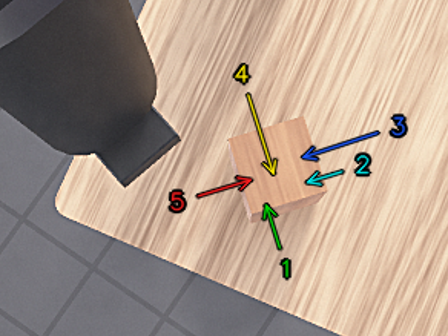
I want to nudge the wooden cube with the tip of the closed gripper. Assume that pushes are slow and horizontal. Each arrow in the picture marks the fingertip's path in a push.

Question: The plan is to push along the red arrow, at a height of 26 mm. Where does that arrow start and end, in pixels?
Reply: From (198, 196) to (250, 180)

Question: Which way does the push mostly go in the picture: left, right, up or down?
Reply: right

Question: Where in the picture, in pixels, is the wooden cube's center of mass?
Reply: (275, 173)

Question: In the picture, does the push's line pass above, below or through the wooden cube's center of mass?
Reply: Through it

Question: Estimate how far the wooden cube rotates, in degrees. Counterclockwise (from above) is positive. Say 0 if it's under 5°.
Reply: 0
